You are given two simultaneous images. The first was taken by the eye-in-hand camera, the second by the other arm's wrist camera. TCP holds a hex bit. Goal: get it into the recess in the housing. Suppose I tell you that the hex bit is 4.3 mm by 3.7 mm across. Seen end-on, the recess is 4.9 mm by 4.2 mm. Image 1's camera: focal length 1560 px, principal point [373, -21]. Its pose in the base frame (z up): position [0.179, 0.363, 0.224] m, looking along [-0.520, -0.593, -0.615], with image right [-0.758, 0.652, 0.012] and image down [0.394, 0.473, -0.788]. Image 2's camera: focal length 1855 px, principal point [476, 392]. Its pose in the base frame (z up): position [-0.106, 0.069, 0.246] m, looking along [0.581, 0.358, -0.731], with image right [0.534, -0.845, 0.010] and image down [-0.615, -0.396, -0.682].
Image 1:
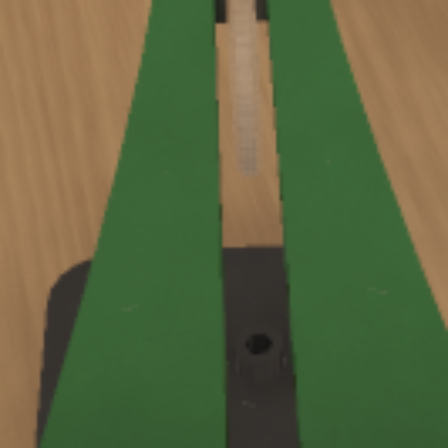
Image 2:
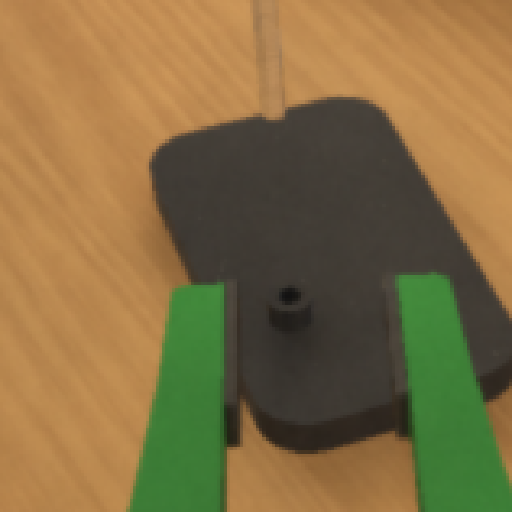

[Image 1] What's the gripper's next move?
It's lined up and straight, so slide it straight in.
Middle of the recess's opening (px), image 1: [258, 343]
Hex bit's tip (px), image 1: [249, 167]
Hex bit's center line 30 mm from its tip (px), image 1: [241, 17]
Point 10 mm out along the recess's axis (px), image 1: [256, 304]
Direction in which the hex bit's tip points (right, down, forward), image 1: [-0.01, 0.79, 0.62]
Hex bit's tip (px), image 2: [273, 113]
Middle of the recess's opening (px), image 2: [289, 295]
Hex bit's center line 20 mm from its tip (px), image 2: [265, 12]
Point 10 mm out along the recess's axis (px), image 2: [286, 255]
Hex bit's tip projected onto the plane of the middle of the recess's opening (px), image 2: [290, 296]
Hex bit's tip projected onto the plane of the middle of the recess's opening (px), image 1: [258, 342]
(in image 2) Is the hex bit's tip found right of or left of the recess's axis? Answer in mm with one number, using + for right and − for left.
0
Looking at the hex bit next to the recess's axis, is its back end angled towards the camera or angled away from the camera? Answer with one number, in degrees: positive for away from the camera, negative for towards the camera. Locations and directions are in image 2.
0
